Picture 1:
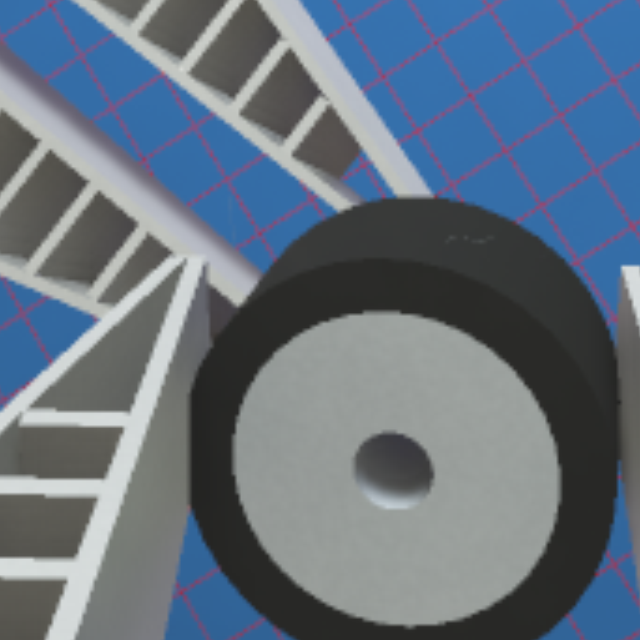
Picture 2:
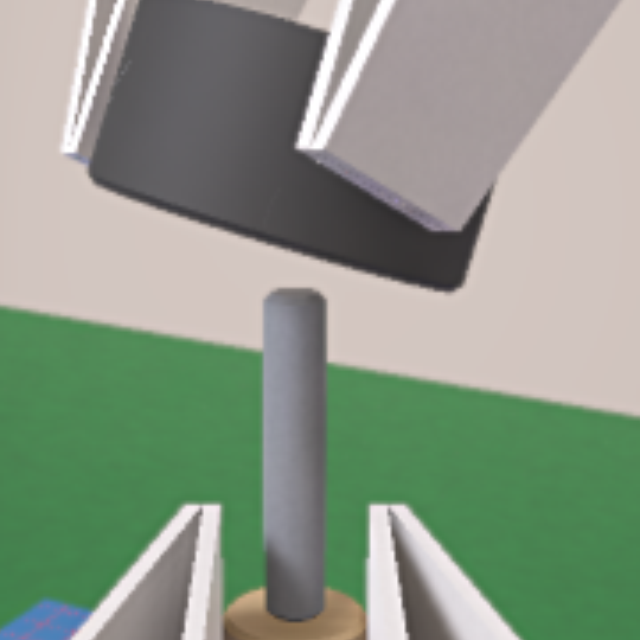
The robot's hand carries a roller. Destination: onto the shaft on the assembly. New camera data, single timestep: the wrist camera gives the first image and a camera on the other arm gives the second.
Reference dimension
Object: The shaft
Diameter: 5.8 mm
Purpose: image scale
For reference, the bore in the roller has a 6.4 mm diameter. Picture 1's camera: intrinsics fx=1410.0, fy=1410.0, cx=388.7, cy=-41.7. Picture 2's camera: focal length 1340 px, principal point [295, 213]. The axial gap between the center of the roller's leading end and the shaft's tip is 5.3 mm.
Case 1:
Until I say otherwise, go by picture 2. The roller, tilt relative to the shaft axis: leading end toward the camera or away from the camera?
Toward
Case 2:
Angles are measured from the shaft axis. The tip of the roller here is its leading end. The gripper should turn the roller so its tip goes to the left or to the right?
So the tip goes to the right.
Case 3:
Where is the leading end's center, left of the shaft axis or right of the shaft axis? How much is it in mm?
2 mm left
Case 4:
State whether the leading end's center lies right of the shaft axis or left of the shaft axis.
Left
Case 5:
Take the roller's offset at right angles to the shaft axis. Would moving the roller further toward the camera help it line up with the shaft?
No
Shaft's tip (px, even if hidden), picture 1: [431, 400]
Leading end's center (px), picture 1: [426, 379]
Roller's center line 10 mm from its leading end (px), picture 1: [407, 431]
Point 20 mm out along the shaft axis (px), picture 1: [415, 435]
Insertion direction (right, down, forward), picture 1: [0.09, 0.17, 0.98]
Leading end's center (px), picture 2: [273, 236]
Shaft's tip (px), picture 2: [295, 291]
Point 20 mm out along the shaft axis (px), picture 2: [295, 69]
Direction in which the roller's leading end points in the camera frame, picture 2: [-0.29, 0.96, 0.02]
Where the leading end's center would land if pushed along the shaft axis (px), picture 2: [273, 295]
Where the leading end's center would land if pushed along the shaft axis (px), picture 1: [430, 372]
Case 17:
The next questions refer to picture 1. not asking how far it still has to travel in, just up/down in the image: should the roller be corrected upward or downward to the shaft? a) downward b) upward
a
